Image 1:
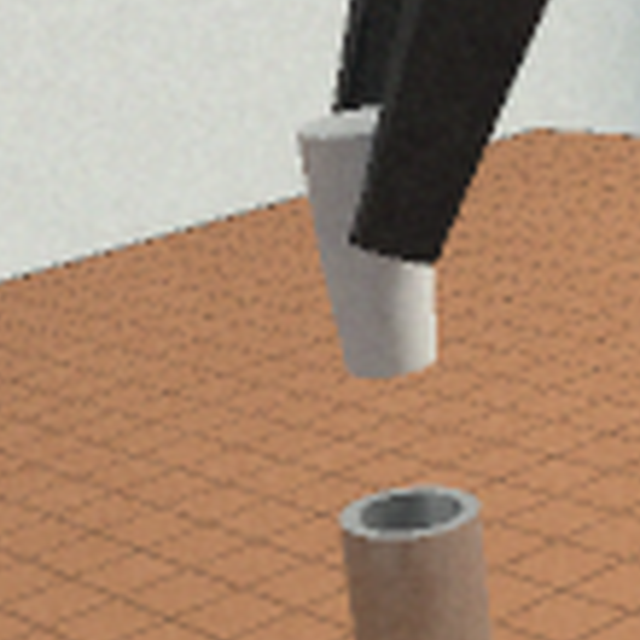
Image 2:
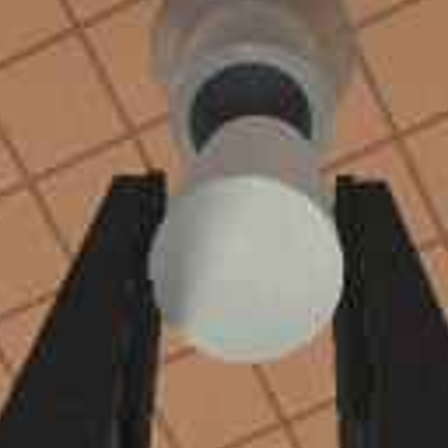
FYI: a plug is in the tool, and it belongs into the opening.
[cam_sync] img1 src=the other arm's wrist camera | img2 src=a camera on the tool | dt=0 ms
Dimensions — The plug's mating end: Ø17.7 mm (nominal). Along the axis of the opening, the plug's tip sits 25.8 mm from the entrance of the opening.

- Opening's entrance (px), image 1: (409, 511)
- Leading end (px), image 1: (391, 361)
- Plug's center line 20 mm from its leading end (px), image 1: (373, 240)
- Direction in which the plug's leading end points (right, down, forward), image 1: [0.15, 0.87, 0.47]
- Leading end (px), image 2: (257, 173)
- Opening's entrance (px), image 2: (250, 122)
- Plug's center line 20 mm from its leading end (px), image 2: (252, 217)
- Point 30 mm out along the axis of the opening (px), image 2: (248, 183)
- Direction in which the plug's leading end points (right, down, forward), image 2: [0.05, -0.22, 0.97]
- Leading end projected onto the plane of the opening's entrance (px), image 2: (257, 123)
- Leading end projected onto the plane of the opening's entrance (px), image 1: (407, 509)
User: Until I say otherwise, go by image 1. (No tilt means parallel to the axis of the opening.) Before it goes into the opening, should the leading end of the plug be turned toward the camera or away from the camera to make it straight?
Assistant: toward
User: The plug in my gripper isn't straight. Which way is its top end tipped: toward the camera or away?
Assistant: Toward the camera.
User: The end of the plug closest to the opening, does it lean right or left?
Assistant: It leans right.
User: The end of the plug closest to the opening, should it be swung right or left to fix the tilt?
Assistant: It should be swung left.
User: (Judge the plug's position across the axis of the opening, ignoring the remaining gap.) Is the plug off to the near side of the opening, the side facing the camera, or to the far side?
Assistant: far
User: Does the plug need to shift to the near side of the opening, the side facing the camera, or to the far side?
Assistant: near
